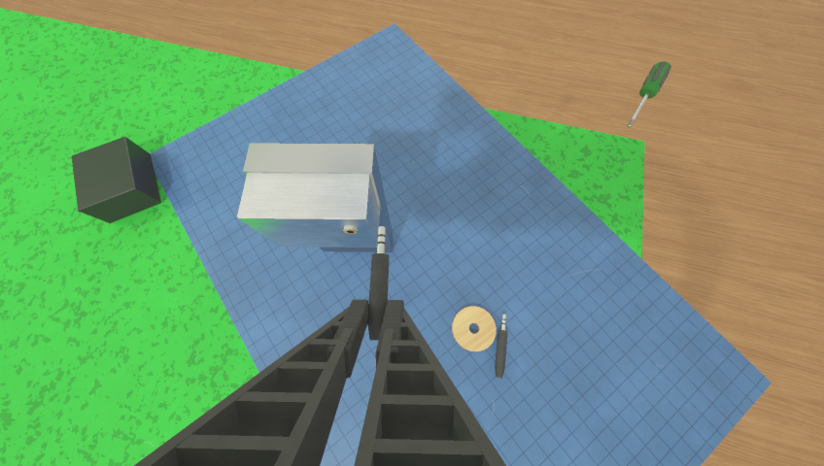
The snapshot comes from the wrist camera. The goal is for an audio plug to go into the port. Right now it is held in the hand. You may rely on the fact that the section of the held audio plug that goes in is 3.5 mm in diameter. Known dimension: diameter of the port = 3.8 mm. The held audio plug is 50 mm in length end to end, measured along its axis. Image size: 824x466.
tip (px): (382, 227)
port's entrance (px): (350, 231)
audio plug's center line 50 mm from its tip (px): (376, 339)
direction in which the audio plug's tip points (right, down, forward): [0.02, -0.94, 0.34]
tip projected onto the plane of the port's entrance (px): (382, 223)
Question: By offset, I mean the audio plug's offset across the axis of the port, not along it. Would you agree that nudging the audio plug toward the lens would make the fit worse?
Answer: Yes
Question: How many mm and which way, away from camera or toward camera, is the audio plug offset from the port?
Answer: 15.3 mm toward the camera.
